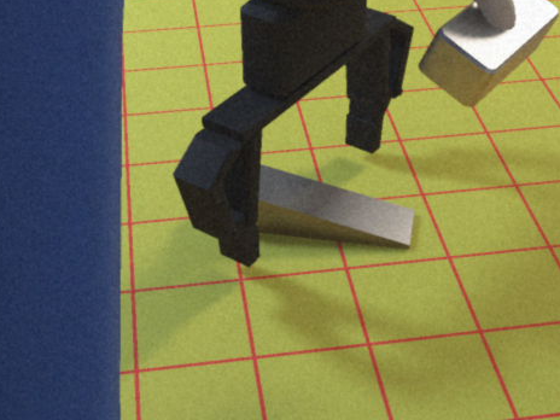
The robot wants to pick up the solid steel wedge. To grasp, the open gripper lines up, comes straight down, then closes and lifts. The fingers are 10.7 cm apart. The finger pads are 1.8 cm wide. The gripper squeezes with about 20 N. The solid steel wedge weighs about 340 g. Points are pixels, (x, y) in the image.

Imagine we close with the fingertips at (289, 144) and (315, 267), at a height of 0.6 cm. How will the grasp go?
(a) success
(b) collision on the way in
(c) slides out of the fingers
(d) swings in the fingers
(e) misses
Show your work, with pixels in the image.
Way in: clear.
The fingers overlap it by 1.4 cm from their tips.
Width at the pads: 3.2 cm
Once gripped, the pads press on it head-on.
Weight: about 340 g
Center of mass: (293, 205), 0.5 cm horizontally from the middle of where it's gripped
The pads can hold that.
Answer: a
